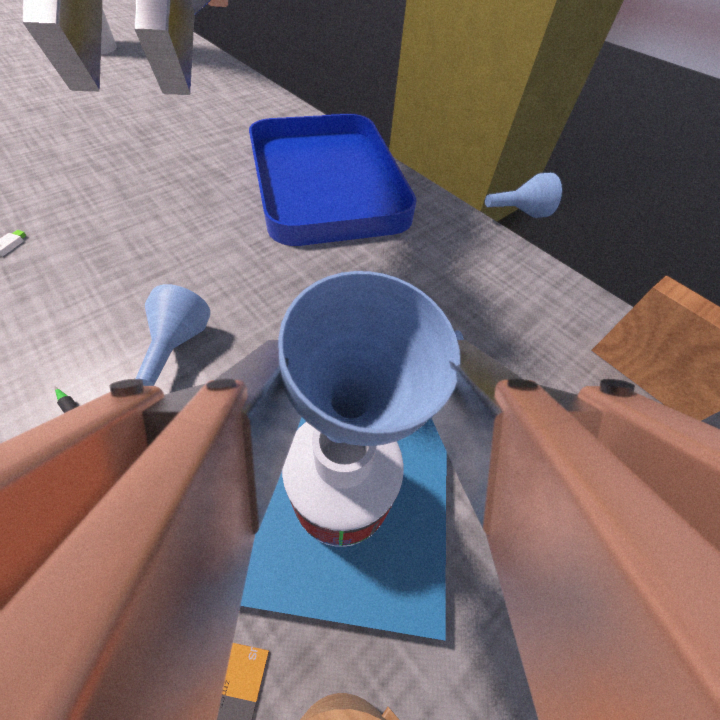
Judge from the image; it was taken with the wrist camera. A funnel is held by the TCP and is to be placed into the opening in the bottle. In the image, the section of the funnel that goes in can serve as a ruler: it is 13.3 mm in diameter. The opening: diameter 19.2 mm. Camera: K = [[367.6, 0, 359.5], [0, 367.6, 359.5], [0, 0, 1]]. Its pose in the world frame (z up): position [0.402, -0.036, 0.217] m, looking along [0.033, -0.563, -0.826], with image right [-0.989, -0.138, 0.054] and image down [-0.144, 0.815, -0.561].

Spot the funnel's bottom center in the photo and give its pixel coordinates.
(338, 428)

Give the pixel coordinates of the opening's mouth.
(344, 439)

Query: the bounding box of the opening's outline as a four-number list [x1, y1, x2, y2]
[319, 416, 370, 464]

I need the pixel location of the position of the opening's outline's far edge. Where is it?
(345, 416)

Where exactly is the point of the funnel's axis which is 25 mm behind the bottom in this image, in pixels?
(348, 404)

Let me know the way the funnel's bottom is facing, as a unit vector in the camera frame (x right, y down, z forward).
[-0.16, 0.45, 0.88]

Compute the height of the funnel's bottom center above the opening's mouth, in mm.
5

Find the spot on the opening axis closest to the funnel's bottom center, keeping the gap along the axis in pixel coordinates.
(344, 433)

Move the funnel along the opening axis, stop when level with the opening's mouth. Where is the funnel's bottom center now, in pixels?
(338, 434)

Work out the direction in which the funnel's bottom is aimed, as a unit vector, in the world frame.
[0.13, -0.10, -0.99]

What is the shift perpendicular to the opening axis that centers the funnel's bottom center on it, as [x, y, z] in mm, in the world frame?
[-2.5, 1.7, 0.0]

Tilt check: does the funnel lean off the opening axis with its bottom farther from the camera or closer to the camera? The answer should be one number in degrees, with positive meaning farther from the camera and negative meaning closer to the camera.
+7

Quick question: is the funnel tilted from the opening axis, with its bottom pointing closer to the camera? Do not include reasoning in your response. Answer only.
No

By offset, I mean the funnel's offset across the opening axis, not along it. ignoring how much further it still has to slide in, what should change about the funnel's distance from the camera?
make it closer

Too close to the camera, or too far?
Too far.

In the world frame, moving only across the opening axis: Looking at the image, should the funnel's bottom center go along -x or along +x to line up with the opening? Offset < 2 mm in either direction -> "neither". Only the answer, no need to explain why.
-x

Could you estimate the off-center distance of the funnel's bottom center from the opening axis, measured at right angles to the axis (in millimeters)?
3
